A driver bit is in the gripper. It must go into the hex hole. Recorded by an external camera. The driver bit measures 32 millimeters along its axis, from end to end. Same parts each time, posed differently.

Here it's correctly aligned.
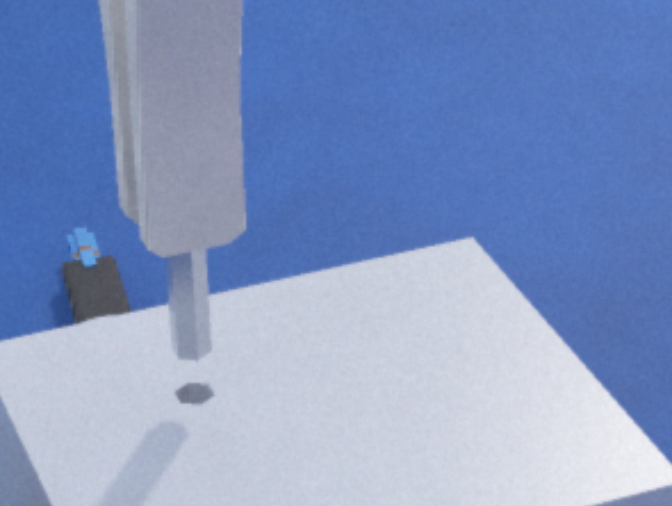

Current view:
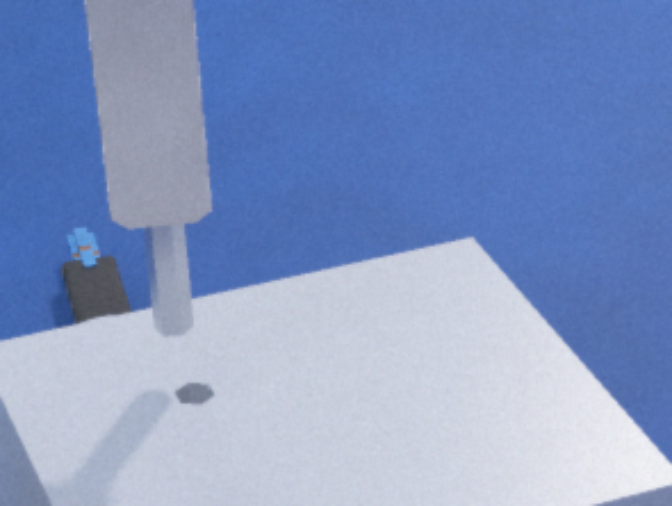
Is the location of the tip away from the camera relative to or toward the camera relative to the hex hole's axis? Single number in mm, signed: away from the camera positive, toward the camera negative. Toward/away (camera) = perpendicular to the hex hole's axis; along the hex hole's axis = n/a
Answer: 6.5
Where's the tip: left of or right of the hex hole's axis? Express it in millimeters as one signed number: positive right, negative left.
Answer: -2.1
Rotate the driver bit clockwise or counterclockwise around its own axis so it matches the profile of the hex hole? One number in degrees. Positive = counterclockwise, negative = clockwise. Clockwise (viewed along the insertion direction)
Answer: -8
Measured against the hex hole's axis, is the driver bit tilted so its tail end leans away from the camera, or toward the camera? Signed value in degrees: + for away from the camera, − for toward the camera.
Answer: 2
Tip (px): (174, 328)
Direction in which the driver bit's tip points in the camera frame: [0.04, 0.85, 0.53]
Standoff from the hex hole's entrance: 6.0 mm

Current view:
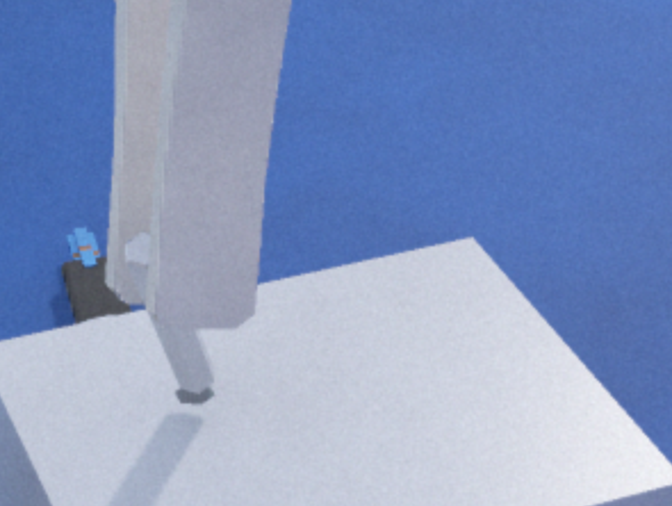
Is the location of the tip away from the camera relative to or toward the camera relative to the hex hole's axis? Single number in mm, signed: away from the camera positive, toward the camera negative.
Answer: -1.0
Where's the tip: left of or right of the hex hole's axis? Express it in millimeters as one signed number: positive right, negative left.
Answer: 0.4
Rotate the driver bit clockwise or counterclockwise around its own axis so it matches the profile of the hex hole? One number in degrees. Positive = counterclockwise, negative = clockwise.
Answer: 16
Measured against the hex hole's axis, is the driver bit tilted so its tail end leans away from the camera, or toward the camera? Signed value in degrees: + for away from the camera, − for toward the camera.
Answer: -27
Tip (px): (196, 377)
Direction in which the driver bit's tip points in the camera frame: [0.12, 0.47, 0.87]
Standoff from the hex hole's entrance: 3.2 mm

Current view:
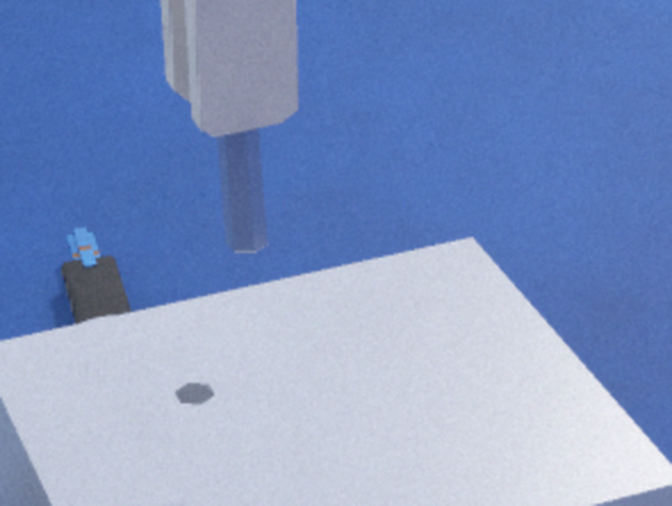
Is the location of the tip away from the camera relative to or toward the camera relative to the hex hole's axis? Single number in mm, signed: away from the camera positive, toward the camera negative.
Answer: 0.7
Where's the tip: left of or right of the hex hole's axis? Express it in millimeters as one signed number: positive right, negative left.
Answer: 7.7
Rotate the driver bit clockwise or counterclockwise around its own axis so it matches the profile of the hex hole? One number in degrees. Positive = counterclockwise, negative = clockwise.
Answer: -4
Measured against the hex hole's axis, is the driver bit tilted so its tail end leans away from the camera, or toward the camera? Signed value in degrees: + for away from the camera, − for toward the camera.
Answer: 7
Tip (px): (246, 246)
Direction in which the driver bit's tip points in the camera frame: [0.05, 0.89, 0.46]
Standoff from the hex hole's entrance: 21.4 mm
